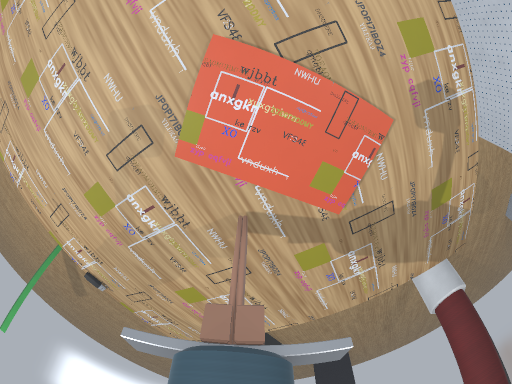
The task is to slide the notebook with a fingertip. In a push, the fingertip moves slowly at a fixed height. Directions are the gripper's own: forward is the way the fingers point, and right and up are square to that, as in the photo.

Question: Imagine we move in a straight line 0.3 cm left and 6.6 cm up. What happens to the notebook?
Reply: It slides, and turns clockwise by about 20° (seen from above).

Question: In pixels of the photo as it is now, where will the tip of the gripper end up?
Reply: (236, 147)

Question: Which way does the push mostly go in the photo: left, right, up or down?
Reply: up

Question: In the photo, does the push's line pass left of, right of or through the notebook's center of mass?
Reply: Left of it
